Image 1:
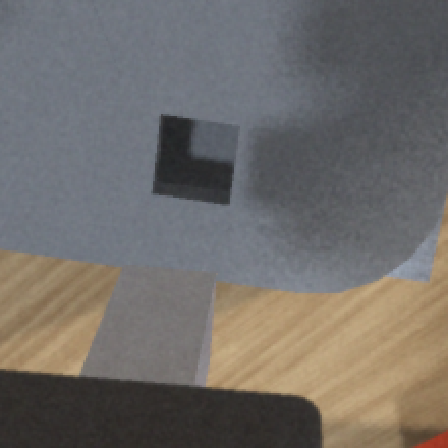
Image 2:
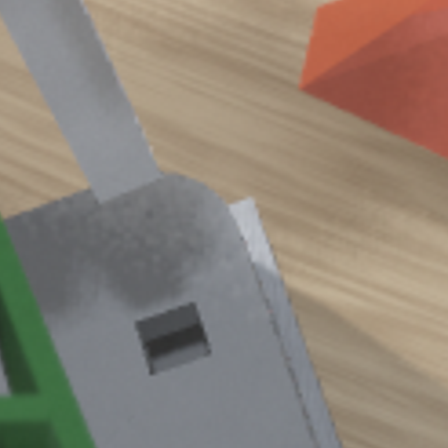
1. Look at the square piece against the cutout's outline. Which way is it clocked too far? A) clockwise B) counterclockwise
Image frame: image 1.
B
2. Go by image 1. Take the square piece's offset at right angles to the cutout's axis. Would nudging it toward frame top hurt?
No
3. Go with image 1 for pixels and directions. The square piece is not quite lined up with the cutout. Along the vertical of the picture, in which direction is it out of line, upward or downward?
Downward
